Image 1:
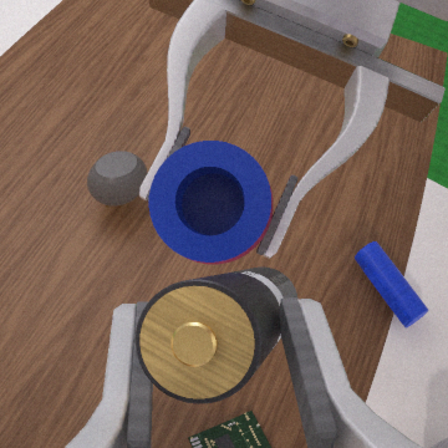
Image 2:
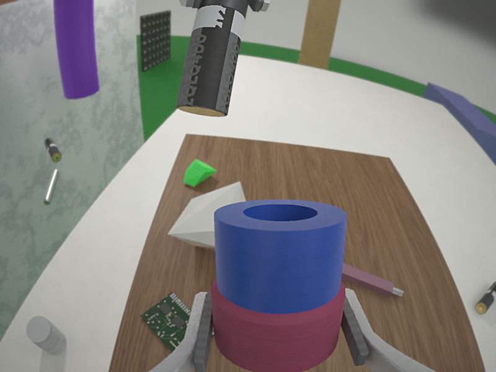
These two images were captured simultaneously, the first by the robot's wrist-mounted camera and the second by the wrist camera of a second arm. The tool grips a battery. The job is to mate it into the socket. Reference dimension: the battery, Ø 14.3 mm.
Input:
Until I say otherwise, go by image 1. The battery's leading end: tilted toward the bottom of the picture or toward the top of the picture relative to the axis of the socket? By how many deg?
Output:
2° down
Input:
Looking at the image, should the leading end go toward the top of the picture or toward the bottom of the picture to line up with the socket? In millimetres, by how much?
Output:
22 mm up
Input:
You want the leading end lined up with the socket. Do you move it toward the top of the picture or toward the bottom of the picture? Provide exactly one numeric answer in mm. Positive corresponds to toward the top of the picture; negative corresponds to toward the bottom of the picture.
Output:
22
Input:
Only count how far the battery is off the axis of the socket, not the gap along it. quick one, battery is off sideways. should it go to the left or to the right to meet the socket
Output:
to the left
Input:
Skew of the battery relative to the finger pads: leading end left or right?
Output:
right
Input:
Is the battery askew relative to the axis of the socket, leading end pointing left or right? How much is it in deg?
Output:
10° right
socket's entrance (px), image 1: [209, 200]
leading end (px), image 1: [261, 302]
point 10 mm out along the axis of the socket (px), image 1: [207, 198]
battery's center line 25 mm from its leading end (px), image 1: [237, 317]
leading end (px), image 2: [201, 112]
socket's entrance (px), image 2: [280, 211]
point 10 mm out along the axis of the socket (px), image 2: [280, 166]
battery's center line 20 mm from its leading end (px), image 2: [214, 44]
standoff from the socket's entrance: 24 mm
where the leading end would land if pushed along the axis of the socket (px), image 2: [203, 200]
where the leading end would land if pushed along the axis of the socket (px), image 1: [257, 290]
